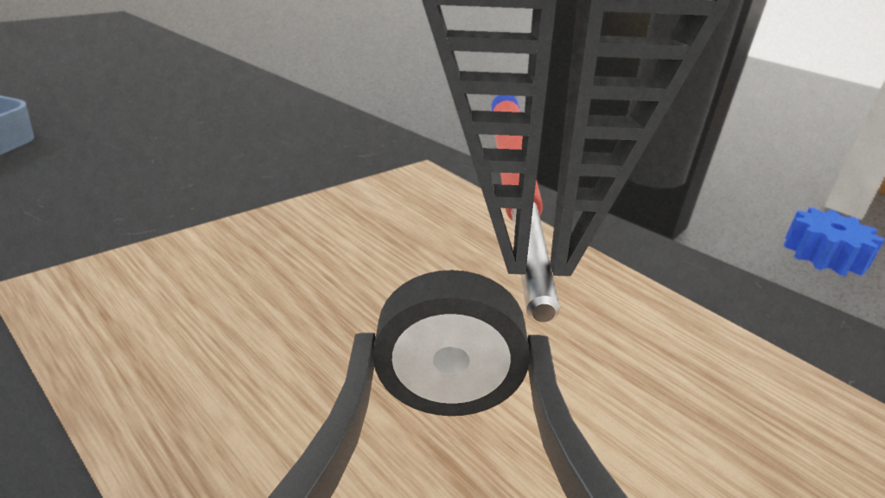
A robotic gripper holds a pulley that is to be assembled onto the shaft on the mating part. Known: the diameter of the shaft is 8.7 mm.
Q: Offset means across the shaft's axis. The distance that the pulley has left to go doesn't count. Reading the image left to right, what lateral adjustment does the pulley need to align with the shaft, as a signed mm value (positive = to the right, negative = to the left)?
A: +23.8 mm
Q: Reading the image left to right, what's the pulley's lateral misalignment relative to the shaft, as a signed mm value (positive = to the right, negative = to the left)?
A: -23.8 mm
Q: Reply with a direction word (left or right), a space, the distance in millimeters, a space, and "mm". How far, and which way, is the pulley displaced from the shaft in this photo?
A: left 23.8 mm
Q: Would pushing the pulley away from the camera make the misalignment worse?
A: Yes
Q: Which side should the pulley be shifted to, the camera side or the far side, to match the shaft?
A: The camera side, 2.7 mm.
